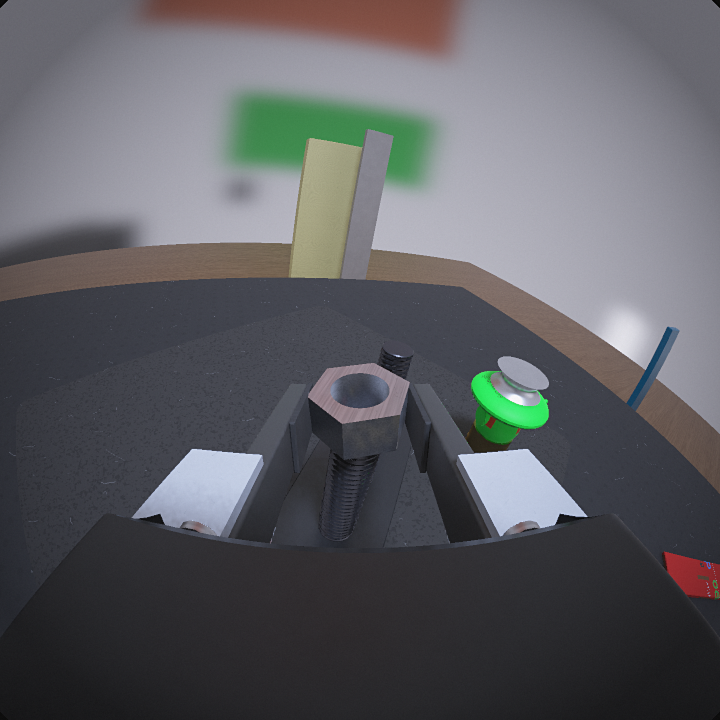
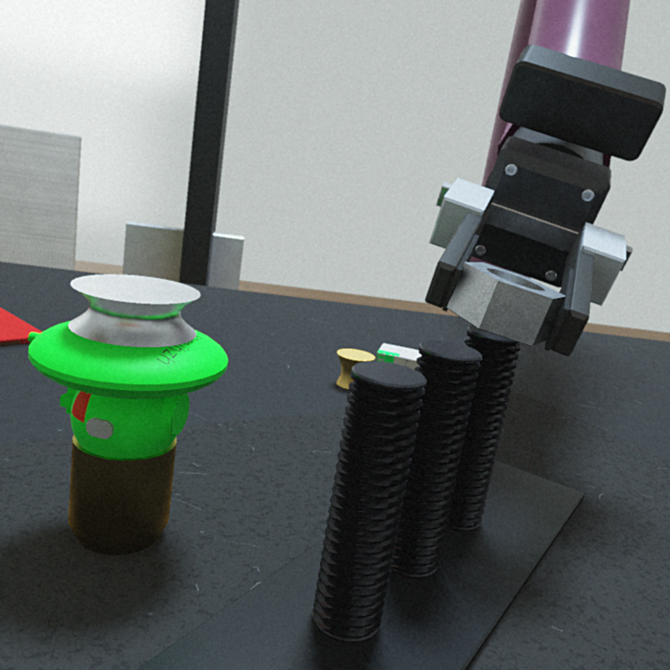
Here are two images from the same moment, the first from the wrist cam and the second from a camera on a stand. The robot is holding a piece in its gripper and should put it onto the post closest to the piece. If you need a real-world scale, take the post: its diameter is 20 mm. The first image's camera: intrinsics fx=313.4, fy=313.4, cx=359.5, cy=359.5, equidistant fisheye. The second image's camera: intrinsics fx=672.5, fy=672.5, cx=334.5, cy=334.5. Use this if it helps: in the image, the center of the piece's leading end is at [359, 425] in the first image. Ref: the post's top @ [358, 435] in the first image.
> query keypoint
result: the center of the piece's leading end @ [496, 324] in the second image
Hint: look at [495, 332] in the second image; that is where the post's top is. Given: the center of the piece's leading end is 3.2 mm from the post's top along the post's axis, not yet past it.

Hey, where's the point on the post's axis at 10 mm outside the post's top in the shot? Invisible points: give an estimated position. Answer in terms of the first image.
[363, 416]

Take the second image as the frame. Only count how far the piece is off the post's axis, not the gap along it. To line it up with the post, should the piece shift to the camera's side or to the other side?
the other side

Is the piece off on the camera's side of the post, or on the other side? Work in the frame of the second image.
the camera's side

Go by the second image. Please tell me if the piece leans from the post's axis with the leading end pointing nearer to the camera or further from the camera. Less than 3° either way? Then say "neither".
neither

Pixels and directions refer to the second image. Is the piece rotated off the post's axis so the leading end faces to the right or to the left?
left

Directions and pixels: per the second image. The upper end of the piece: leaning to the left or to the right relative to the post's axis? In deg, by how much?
10° right

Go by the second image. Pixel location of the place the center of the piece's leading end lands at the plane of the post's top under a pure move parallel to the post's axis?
[494, 333]

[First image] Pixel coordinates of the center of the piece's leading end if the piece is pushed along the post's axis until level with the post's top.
[358, 431]

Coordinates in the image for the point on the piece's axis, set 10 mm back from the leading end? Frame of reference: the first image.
[359, 405]

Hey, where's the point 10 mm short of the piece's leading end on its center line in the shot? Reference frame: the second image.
[507, 298]

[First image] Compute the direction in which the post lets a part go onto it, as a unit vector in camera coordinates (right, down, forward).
[-0.17, 0.84, 0.51]

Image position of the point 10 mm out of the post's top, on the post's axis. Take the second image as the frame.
[500, 304]

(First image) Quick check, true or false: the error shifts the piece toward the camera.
False
